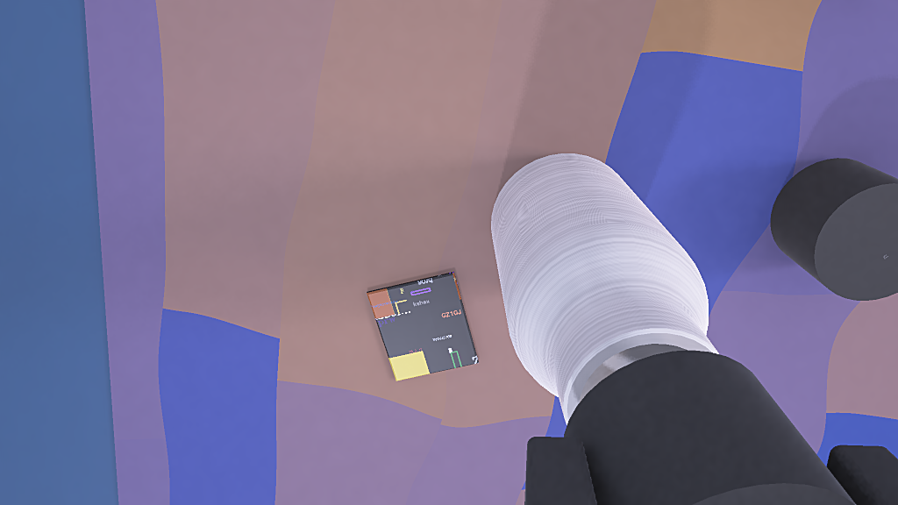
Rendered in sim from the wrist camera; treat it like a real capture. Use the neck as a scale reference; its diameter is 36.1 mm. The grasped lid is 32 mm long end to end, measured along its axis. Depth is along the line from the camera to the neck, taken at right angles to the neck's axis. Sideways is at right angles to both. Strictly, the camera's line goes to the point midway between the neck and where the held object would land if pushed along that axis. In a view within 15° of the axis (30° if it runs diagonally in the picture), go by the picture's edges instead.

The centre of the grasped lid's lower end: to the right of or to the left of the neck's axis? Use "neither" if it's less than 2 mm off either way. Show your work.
Leading end at (664, 433), neck at (648, 403)
Gap along the axis ≈ 10.6 mm
Pushed straight on, it lands at (649, 401)
Its miss has a component of 1.8 px right
Scale that way ≈ 4.76 px/mm
Offset = 1.8 / 4.76 = 0.4 mm
Final answer: neither
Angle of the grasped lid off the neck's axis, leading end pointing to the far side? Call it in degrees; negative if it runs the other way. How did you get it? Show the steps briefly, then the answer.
Leading end at (664, 433)
10 mm back along its center line: (685, 472)
If it were straight, that would be at (681, 468)
The difference has a component of 4.8 px to the far side
At about 4.21 px/mm, that's 4.8 / 4.21 = 1.1 mm
Its back end leans asin(1.1 / 10) = 6° that way, so its leading end points to the near side
Final answer: -6
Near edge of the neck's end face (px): (618, 341)
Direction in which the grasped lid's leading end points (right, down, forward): [-0.08, -0.47, 0.88]
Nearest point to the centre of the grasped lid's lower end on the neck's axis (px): (663, 435)
